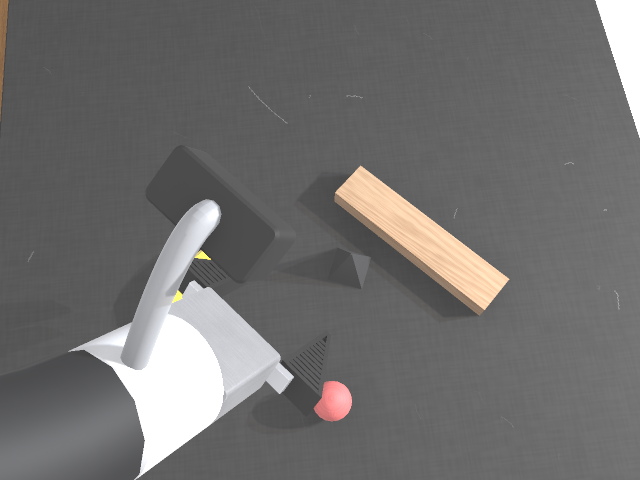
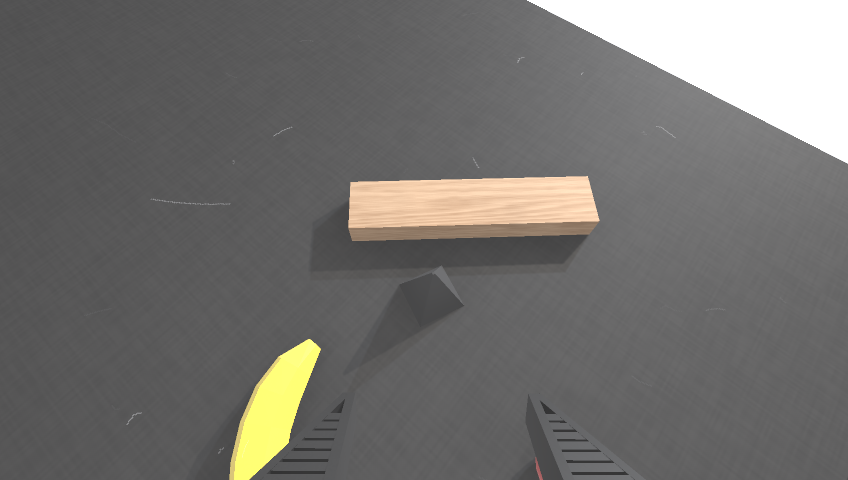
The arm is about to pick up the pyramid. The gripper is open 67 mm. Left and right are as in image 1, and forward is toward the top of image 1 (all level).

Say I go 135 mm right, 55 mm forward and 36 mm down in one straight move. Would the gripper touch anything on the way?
No.
